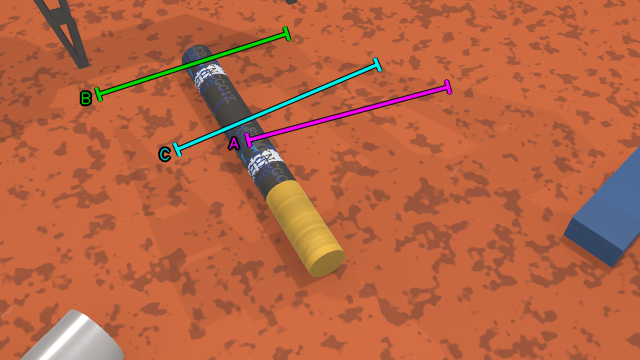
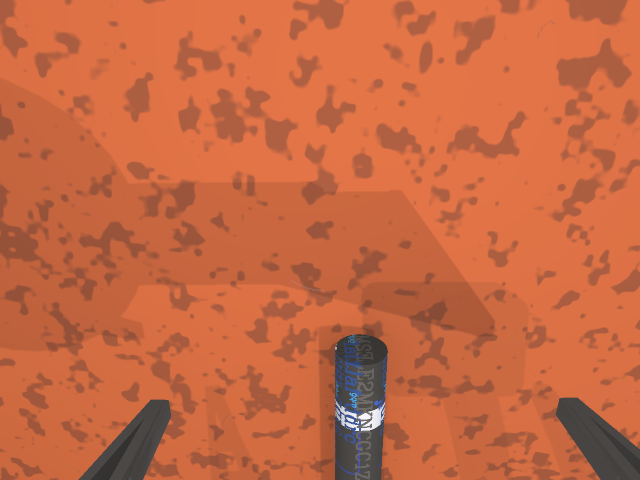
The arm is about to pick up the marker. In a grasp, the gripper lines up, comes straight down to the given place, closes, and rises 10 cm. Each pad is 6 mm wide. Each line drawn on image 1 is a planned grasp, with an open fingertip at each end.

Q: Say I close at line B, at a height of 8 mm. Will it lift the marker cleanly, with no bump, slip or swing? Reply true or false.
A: true
